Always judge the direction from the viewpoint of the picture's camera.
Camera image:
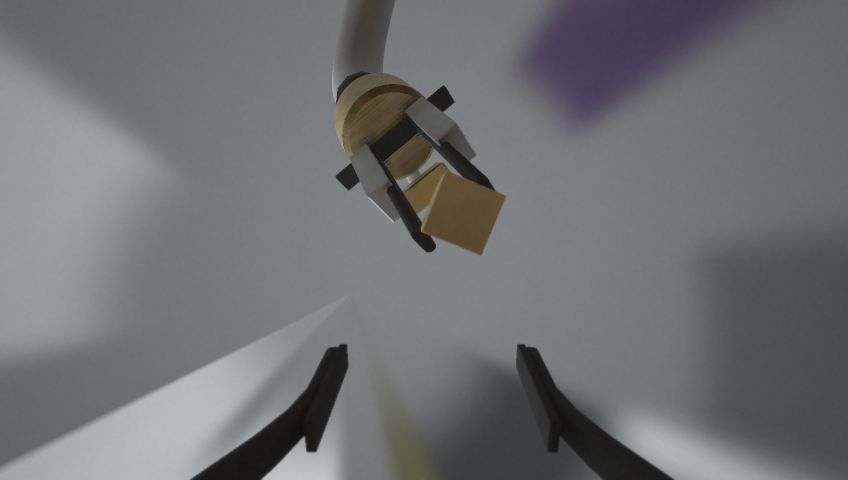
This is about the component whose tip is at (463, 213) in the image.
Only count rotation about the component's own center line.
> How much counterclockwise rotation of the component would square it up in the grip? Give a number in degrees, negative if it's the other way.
-29
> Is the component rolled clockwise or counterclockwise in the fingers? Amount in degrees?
Counterclockwise, 29°
